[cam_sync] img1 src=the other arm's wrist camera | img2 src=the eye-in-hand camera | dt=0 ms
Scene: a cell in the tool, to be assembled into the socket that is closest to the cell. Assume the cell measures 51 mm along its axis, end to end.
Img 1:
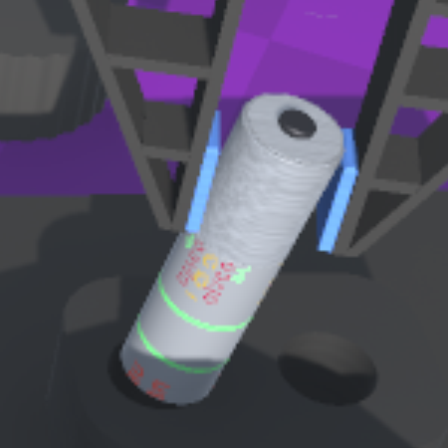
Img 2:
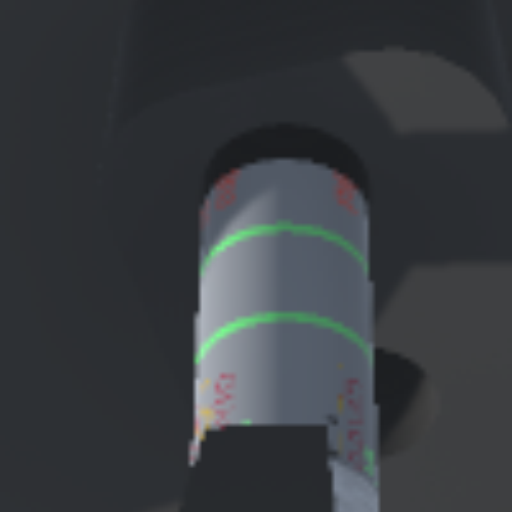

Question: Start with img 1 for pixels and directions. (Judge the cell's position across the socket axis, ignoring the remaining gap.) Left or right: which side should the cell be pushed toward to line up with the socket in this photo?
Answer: left

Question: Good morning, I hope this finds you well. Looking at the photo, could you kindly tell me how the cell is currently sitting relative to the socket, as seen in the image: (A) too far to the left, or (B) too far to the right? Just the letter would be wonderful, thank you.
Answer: B

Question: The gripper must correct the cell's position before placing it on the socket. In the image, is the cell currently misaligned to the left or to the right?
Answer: To the right

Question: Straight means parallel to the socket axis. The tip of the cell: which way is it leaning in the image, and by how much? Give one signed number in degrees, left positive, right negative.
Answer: 10°
